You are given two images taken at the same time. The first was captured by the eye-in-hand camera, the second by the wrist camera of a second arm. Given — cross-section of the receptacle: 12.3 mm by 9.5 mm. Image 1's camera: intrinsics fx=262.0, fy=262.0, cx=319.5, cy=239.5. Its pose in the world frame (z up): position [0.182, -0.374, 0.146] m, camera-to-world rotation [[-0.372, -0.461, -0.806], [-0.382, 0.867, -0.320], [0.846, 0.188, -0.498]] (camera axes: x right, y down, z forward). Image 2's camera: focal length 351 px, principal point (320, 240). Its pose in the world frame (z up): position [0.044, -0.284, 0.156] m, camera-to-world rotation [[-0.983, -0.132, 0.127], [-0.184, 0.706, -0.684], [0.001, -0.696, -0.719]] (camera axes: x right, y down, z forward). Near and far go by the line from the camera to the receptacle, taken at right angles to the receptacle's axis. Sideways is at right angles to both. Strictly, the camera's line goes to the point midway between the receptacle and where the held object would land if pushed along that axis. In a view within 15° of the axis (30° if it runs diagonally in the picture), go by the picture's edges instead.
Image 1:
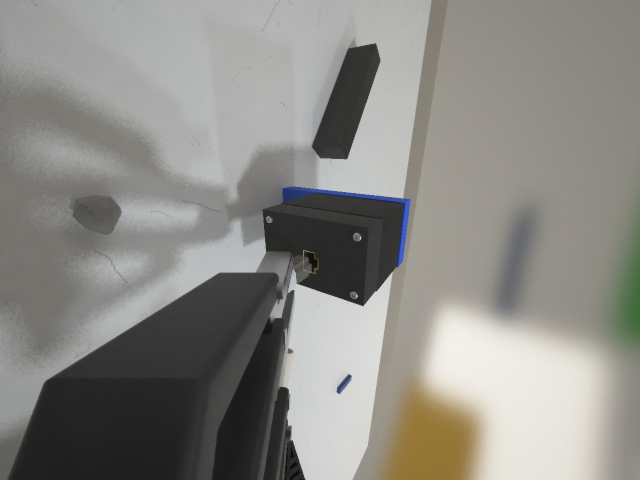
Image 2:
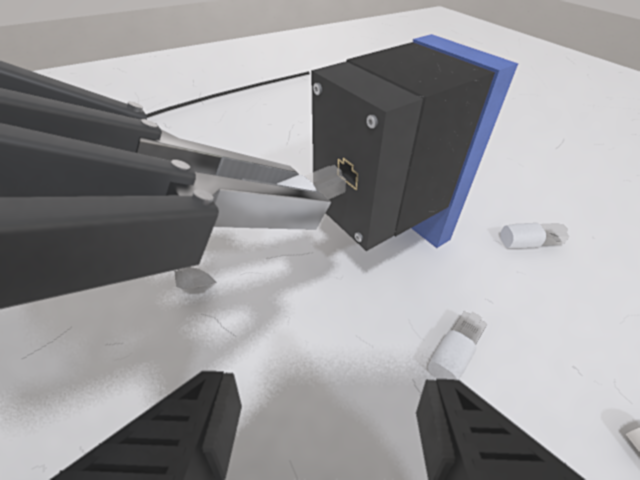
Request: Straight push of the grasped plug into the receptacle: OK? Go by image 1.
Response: Yes. It's lined up and straight, so guide it straight in.
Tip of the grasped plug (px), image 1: (303, 265)
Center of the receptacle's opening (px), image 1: (309, 261)
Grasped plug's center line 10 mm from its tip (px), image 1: (293, 272)
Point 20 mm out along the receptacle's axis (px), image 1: (287, 276)
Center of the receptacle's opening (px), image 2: (347, 174)
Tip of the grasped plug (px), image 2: (337, 178)
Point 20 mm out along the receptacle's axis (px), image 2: (308, 190)
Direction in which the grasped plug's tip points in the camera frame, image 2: [0.82, -0.41, 0.41]
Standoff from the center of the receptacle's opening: 5.2 mm
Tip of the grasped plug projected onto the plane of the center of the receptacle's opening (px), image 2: (347, 174)
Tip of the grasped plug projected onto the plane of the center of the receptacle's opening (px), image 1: (309, 261)
